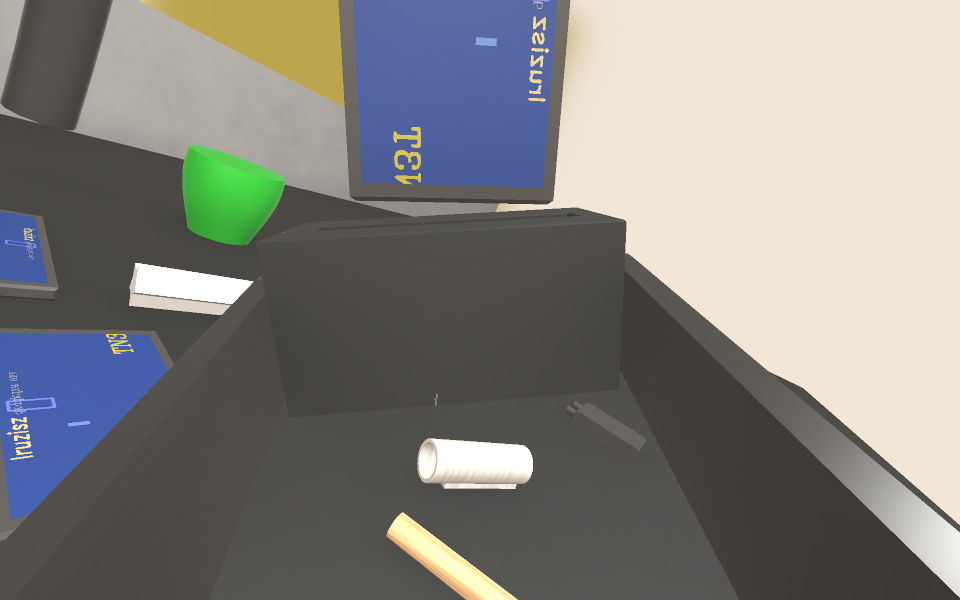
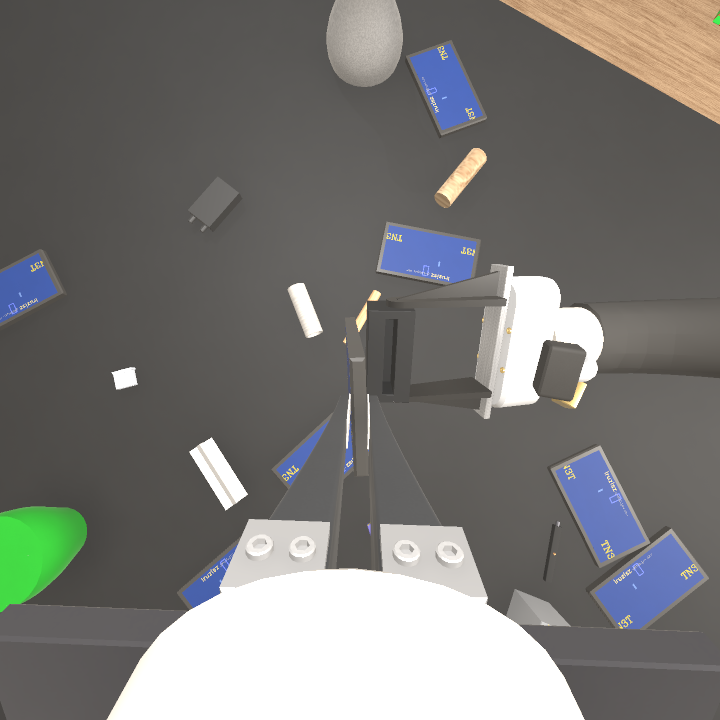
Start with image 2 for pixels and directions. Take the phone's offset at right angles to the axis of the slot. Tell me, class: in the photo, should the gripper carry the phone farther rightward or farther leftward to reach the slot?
It should carry it farther rightward.

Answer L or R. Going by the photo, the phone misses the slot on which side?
L

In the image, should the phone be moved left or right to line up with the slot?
Right

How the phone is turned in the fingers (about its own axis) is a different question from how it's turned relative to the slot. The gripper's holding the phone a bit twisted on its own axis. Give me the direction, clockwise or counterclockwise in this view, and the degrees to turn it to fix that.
Clockwise, 4°

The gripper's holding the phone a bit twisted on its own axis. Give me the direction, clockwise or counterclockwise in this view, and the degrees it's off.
Counterclockwise, 4°

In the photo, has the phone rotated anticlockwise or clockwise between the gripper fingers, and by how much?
It has rotated 4° anticlockwise between the fingers.

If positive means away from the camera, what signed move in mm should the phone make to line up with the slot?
+6 mm

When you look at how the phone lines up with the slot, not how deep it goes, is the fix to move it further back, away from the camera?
Yes

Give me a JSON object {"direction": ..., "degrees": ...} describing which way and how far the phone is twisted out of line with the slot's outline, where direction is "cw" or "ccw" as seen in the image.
{"direction": "ccw", "degrees": 3}

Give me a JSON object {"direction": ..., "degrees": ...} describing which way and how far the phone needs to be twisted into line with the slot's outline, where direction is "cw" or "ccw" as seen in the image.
{"direction": "cw", "degrees": 3}

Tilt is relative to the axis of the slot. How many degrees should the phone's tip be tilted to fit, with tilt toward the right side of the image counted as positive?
3°

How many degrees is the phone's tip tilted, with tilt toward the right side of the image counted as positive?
-3°

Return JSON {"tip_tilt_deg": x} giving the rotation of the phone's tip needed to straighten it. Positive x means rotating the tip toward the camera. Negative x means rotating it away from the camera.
{"tip_tilt_deg": 4}

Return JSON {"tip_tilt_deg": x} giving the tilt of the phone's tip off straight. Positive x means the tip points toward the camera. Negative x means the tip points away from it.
{"tip_tilt_deg": -4}
